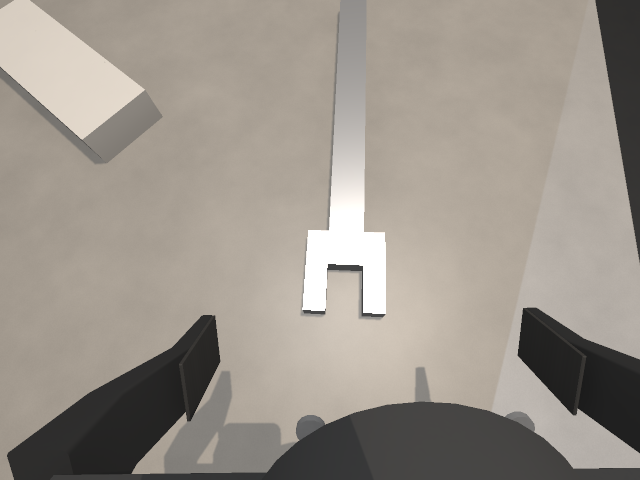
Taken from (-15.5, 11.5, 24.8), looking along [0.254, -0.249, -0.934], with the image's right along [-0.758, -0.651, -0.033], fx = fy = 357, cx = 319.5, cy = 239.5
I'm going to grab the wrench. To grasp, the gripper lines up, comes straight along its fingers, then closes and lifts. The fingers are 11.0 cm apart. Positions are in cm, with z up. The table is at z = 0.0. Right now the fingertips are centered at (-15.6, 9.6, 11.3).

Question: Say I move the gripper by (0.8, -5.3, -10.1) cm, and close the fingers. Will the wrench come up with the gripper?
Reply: No.

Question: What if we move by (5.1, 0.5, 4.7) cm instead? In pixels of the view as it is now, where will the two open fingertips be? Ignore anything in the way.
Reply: (27, 213) and (425, 201)

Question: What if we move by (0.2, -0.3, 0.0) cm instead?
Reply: (219, 329) and (519, 323)
